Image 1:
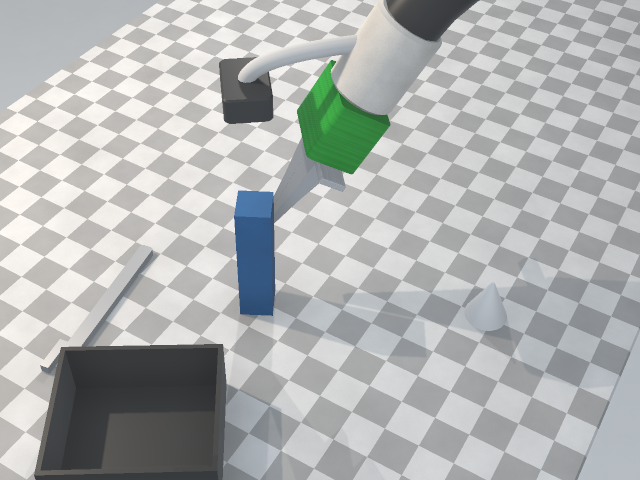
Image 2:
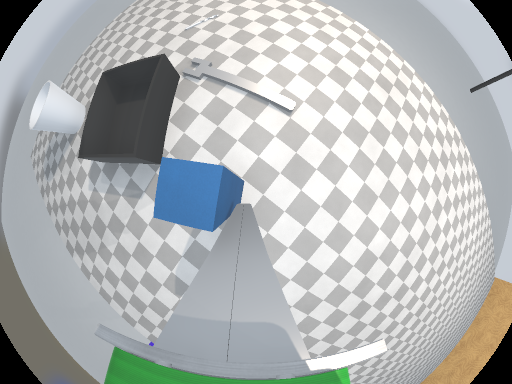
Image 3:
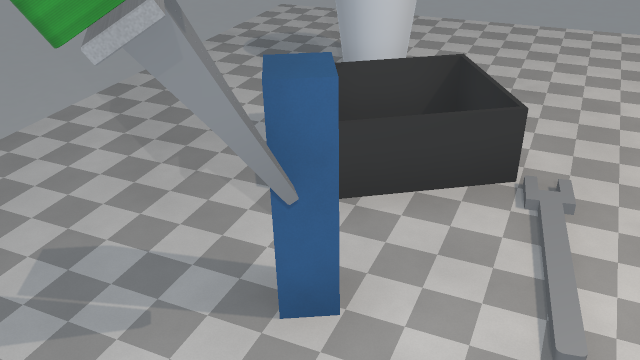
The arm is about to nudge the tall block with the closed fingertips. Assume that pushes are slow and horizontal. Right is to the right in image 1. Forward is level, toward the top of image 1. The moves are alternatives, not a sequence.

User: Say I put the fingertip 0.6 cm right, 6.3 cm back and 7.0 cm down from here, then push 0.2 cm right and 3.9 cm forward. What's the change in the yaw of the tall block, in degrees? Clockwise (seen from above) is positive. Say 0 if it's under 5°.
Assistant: -48

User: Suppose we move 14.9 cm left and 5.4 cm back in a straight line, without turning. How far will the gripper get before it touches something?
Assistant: About 0.3 cm

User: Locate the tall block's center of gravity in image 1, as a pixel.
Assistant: (256, 255)
